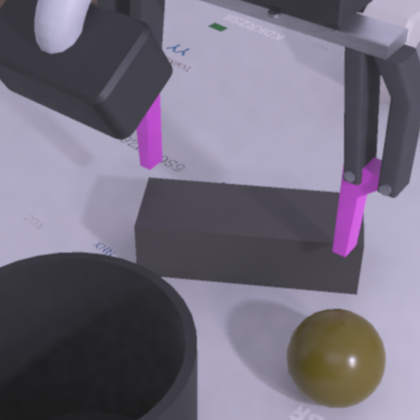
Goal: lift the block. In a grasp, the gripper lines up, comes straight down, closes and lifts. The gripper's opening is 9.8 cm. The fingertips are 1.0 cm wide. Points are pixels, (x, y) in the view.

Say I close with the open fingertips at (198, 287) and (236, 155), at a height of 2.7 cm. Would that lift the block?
Yes
